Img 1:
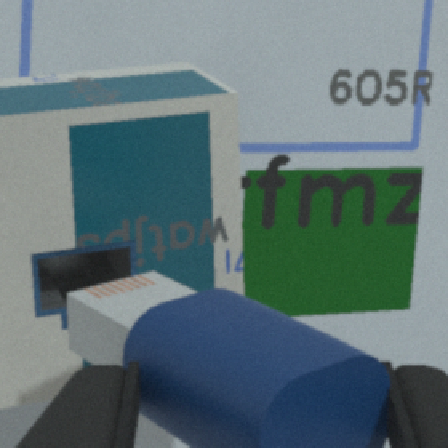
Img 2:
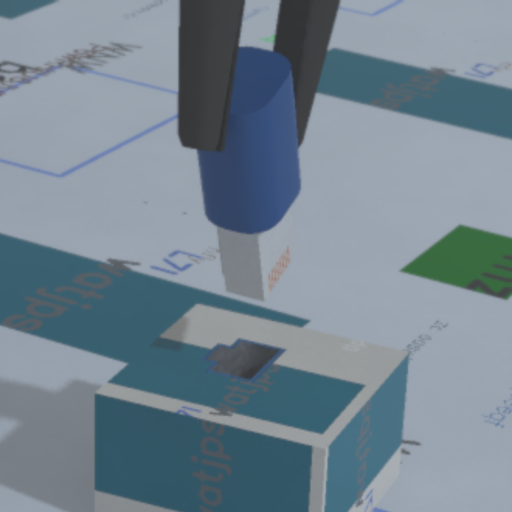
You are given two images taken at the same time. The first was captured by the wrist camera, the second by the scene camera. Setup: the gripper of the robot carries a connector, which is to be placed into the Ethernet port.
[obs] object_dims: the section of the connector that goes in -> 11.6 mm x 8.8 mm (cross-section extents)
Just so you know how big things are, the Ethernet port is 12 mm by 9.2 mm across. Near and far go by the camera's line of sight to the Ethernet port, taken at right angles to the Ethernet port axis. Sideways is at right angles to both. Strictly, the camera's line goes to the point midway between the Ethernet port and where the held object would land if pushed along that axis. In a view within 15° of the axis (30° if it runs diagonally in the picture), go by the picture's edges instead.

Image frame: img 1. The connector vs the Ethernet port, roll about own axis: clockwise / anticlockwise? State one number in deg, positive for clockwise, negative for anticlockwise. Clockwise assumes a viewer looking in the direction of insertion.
2
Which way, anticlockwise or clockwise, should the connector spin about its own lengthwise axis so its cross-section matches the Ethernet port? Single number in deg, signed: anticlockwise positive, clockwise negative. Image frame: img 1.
2
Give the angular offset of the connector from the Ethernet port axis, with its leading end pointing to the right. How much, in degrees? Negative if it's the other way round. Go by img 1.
-18
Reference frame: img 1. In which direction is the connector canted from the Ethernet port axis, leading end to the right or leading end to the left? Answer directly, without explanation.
Left
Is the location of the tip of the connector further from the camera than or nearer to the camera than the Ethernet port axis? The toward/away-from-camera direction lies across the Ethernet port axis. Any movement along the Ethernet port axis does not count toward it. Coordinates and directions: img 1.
Nearer
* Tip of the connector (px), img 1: (110, 308)
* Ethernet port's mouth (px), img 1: (85, 278)
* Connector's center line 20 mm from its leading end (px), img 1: (212, 365)
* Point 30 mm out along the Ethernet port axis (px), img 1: (141, 378)
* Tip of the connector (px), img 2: (261, 274)
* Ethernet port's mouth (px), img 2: (245, 360)
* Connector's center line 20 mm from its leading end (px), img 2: (251, 175)
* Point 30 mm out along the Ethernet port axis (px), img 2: (252, 186)
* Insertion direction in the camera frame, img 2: [-0.09, 0.87, 0.49]
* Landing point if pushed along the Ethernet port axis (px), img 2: (257, 362)
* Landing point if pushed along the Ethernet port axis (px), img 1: (84, 263)
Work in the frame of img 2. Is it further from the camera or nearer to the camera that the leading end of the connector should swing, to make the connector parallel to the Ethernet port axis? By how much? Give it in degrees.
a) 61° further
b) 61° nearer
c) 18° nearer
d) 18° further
c
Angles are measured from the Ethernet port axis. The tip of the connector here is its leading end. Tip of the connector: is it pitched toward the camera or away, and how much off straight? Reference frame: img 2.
Away, 18°
